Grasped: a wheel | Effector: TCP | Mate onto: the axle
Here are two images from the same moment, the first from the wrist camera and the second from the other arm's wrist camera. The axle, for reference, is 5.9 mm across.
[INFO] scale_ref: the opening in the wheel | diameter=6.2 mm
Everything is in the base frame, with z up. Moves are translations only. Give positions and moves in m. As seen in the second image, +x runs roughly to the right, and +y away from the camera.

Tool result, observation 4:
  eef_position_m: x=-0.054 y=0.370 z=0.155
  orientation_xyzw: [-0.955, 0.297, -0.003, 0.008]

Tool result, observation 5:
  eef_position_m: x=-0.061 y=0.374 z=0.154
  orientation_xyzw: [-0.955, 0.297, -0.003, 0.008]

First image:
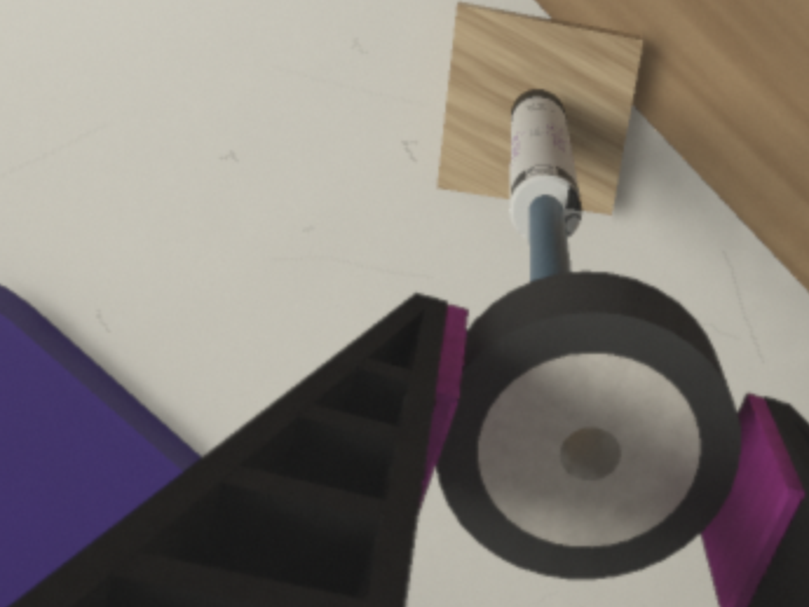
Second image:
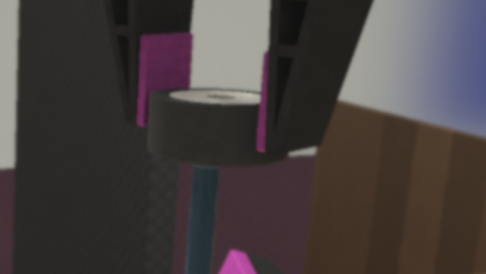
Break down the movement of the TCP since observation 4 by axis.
x=-0.007 y=0.004 z=-0.001

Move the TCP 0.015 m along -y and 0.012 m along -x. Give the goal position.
x=-0.073 y=0.359 z=0.154
